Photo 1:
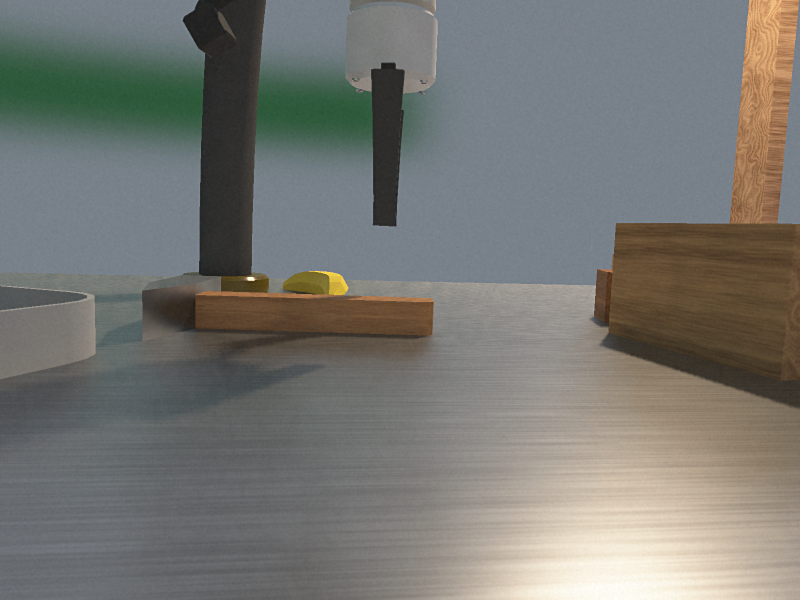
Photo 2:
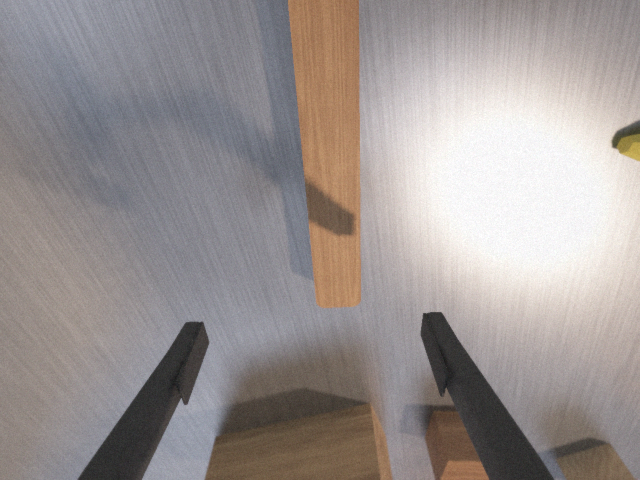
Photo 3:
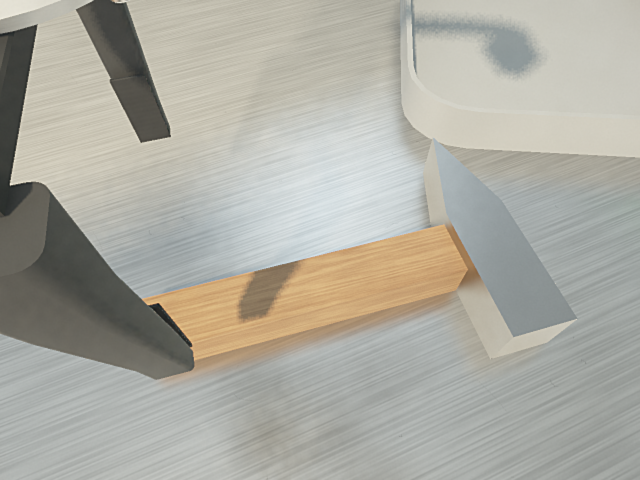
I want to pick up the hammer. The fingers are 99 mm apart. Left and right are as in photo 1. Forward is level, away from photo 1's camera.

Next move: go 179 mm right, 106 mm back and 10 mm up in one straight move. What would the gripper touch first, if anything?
Nothing
